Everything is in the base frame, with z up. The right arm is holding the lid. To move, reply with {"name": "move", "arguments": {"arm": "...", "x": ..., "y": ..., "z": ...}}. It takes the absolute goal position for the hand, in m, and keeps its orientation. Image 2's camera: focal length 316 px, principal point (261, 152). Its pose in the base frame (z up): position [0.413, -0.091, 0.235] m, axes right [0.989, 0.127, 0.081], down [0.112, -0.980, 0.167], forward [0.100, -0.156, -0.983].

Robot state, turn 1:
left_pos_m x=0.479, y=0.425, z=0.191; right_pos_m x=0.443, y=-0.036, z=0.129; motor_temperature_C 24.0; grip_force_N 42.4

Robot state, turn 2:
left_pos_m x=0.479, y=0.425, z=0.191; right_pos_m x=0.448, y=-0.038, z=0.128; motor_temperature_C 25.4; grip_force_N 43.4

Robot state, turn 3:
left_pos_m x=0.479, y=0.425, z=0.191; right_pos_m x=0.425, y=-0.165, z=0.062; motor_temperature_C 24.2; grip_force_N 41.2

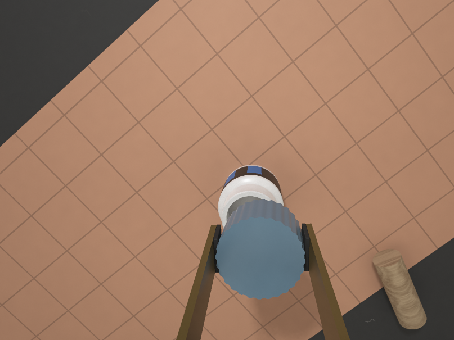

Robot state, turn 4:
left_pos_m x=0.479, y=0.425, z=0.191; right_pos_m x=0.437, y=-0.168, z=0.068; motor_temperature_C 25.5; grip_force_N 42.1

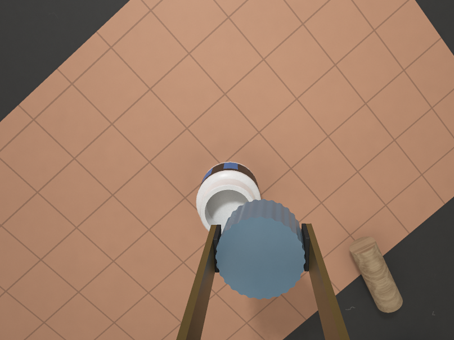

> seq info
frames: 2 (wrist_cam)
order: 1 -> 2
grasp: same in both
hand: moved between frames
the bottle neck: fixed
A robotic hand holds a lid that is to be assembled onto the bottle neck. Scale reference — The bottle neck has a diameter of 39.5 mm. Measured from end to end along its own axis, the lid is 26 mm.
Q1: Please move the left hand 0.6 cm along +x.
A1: {"name": "move", "arguments": {"arm": "left", "x": 0.485, "y": 0.425, "z": 0.191}}
